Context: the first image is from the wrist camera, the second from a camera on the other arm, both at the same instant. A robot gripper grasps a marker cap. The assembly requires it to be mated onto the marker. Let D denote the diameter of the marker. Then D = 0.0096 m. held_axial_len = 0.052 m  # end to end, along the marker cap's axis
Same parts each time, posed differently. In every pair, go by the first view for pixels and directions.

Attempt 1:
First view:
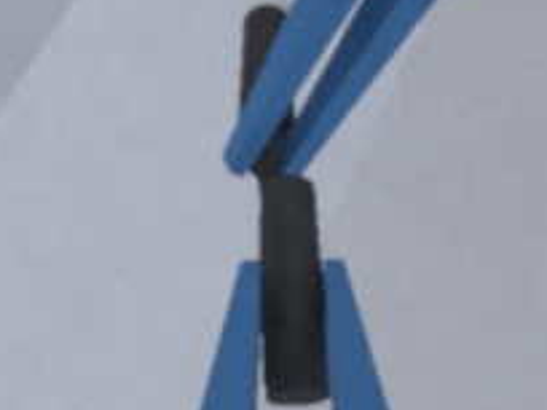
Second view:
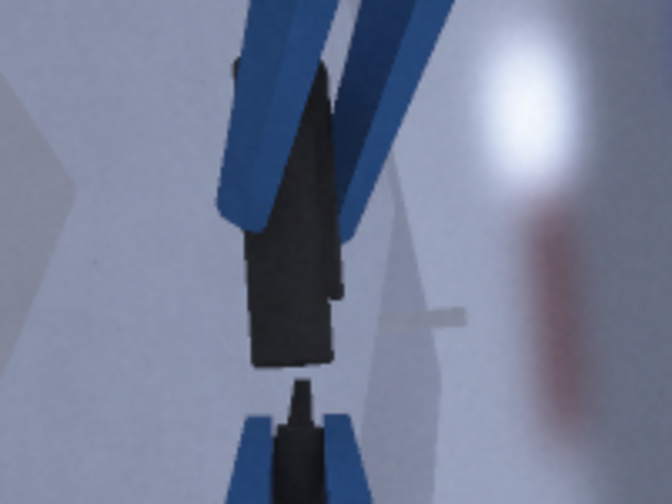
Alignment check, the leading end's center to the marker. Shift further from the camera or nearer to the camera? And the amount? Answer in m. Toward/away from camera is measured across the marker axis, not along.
0.005 m further
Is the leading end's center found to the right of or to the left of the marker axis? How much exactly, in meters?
0.006 m right
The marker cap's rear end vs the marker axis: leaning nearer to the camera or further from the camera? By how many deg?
8° further
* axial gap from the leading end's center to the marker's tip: 0.003 m

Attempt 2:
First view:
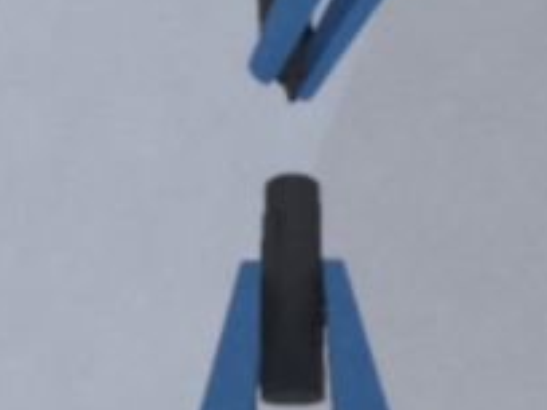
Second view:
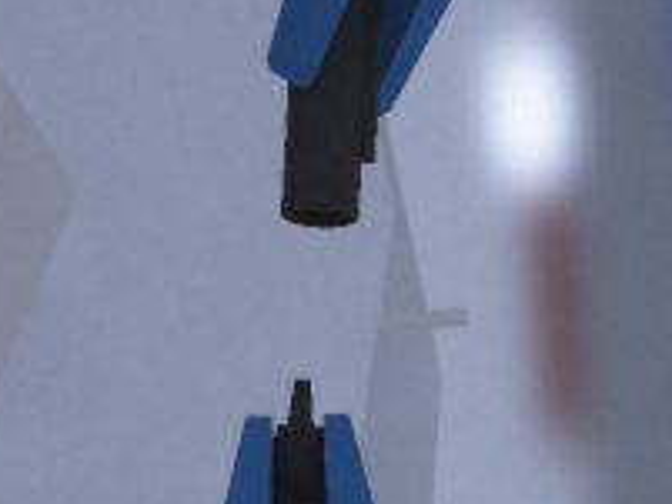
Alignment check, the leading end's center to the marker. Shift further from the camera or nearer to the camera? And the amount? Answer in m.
0.000 m
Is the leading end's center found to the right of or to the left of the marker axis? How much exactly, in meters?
0.002 m left
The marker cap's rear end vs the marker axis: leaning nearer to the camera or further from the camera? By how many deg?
4° further
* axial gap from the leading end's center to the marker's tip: 0.029 m

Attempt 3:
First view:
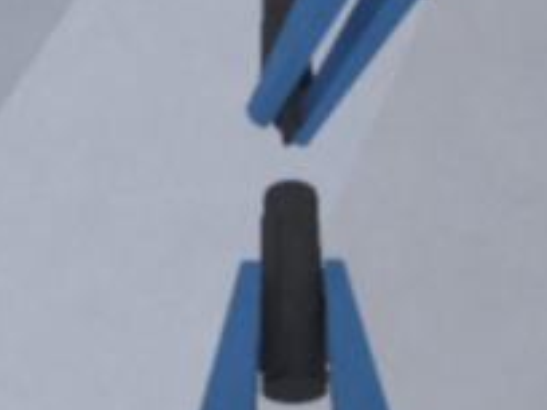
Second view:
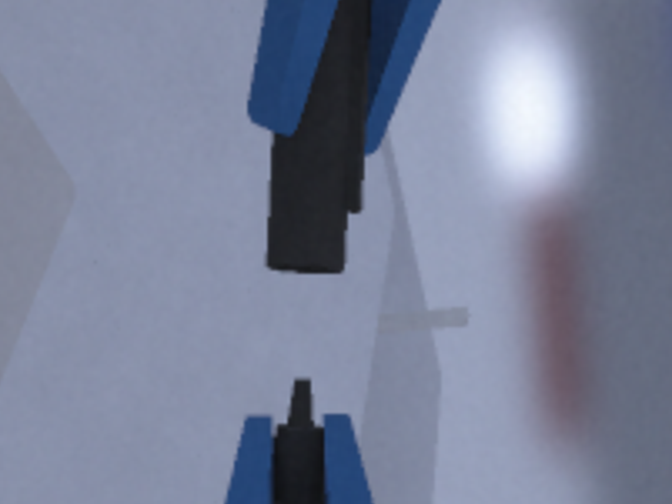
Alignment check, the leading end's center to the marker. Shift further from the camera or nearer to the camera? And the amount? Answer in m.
0.000 m
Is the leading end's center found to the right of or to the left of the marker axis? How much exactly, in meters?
0.001 m right
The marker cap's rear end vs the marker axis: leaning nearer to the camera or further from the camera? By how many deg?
0°
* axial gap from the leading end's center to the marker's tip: 0.019 m

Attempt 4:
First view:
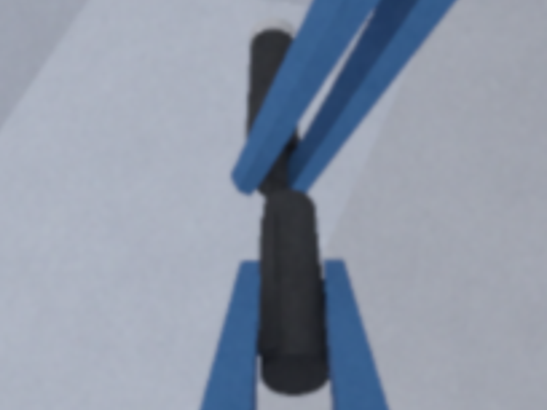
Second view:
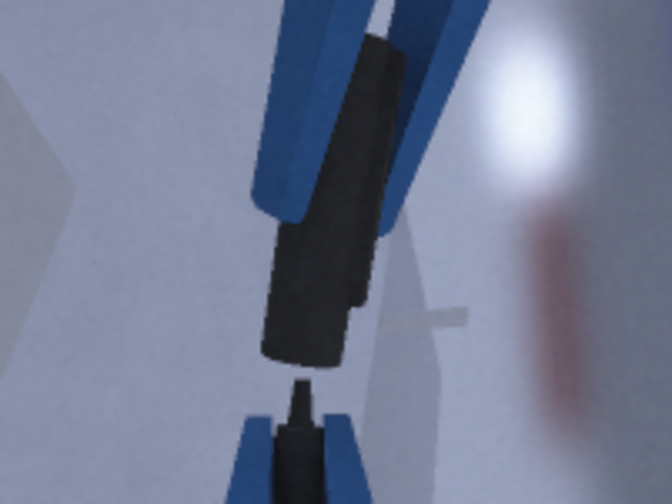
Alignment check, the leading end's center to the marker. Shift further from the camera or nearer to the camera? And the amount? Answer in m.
0.005 m further
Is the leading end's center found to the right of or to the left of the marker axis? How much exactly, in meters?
0.005 m right
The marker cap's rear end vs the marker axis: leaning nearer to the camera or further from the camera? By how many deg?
11° nearer
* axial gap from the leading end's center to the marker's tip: 0.004 m

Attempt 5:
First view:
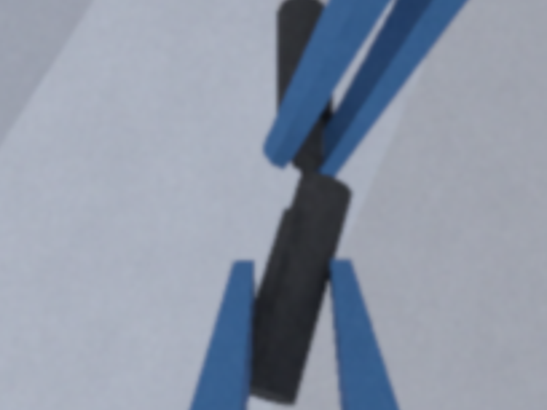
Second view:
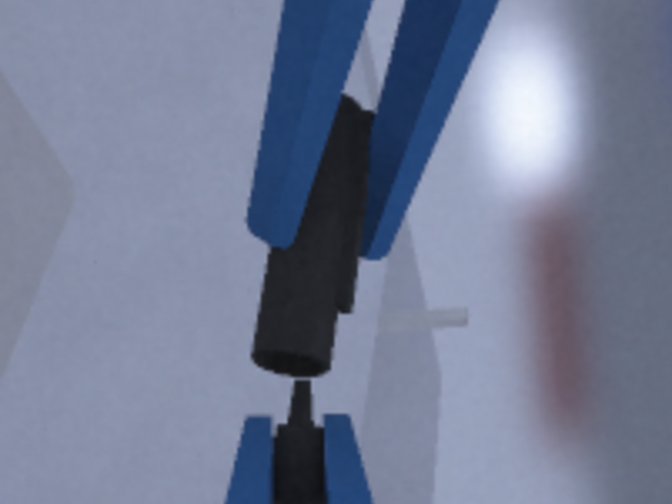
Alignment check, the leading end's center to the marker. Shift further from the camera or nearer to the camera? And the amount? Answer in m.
0.002 m further
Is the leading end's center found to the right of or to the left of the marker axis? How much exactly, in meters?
0.004 m right
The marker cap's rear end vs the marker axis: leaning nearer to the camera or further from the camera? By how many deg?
13° further
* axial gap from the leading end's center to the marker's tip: 0.003 m
